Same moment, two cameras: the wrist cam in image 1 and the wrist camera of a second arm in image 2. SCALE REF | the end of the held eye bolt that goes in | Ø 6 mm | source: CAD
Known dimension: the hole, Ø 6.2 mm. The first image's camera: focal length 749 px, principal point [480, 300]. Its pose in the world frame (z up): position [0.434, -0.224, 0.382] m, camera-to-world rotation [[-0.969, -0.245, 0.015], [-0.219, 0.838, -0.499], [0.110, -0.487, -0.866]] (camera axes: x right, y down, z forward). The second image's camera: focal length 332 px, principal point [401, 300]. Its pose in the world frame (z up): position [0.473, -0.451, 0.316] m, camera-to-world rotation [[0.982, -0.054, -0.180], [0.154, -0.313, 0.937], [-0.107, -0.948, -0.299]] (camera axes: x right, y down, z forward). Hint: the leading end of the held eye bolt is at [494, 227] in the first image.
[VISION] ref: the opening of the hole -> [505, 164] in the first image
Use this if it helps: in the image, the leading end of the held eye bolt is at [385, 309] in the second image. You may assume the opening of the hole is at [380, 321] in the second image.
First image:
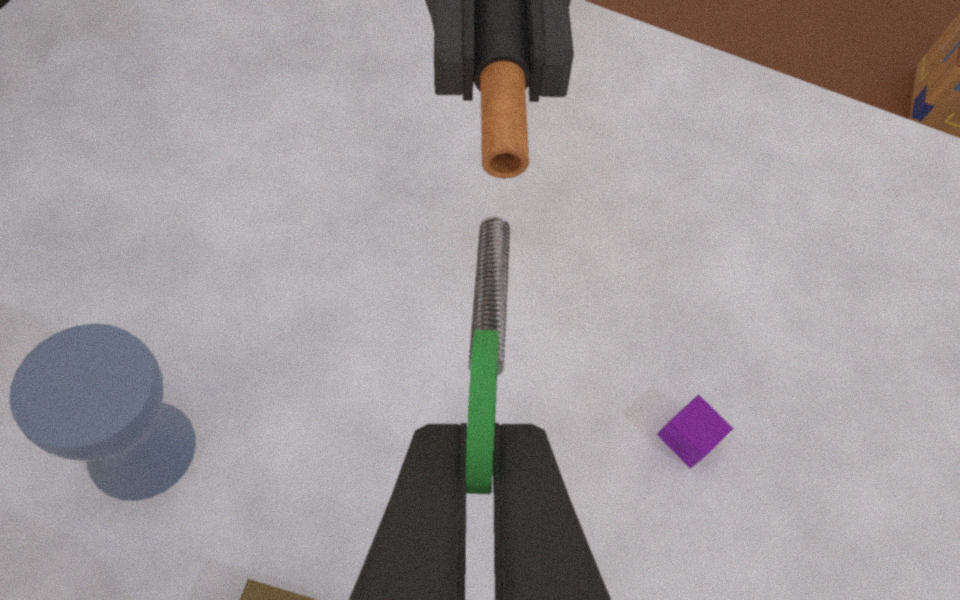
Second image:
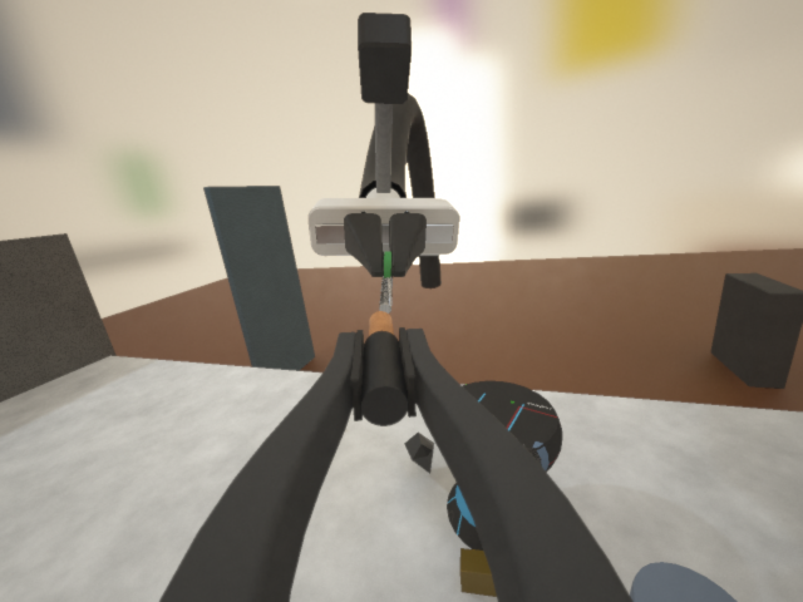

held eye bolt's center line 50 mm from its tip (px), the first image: [480, 463]
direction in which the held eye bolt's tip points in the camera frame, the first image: [0.06, -0.75, 0.66]
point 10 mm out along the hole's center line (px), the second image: [380, 313]
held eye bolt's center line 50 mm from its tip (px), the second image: [388, 266]
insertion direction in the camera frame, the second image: [0.08, 0.32, -0.95]
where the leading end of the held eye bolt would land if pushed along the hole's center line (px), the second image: [386, 321]
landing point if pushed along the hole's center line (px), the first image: [493, 164]

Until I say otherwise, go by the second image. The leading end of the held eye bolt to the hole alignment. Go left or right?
left

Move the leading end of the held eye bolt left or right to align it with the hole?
left

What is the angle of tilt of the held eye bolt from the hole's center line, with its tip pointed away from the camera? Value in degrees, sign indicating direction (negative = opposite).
10.8
